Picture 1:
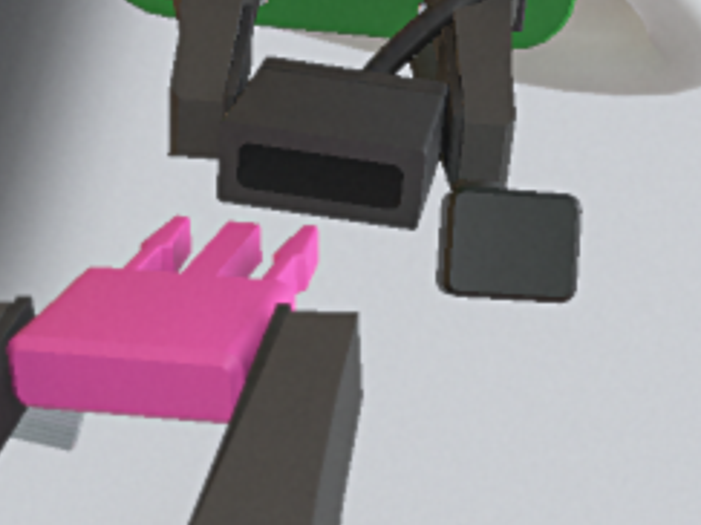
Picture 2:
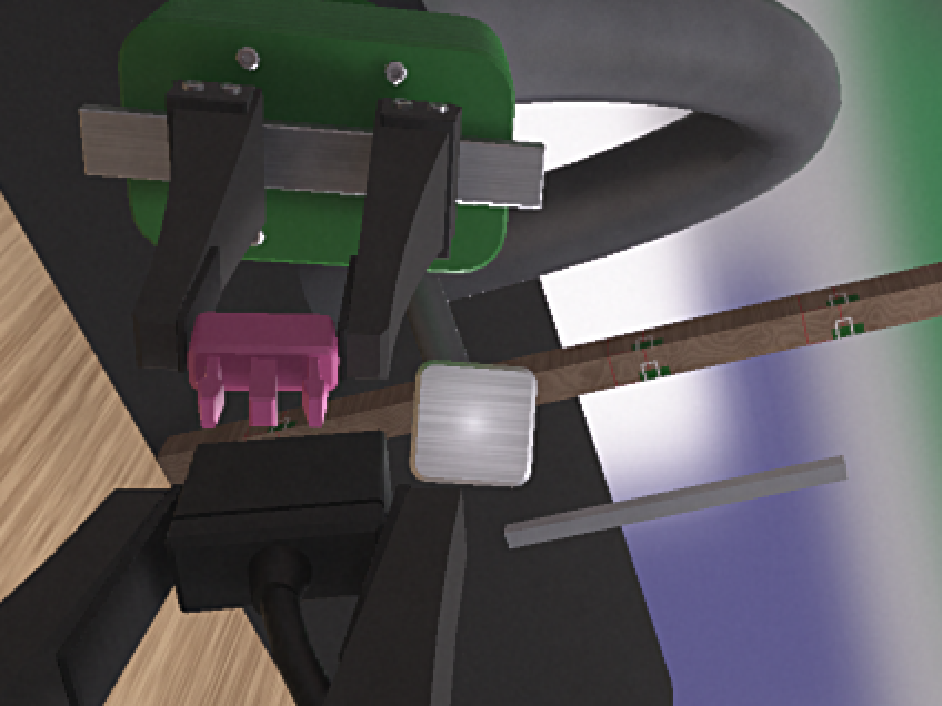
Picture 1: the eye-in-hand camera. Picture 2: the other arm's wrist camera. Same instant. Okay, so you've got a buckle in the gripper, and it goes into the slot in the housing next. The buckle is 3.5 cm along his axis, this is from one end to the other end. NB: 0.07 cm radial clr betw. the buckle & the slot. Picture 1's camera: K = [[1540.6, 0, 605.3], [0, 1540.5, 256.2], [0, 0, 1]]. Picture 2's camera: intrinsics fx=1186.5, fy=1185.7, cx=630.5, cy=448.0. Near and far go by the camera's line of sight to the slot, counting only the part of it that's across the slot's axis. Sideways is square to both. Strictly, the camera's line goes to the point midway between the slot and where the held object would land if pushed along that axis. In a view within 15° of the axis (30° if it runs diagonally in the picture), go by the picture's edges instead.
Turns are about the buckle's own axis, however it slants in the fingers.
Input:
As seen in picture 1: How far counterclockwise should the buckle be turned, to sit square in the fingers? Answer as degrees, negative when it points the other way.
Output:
0
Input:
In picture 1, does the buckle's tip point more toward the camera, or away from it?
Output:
Away
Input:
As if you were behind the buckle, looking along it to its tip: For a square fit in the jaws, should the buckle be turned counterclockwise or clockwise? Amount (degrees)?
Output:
0°
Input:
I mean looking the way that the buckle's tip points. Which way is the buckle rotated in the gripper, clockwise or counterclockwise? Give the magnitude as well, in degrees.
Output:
0°
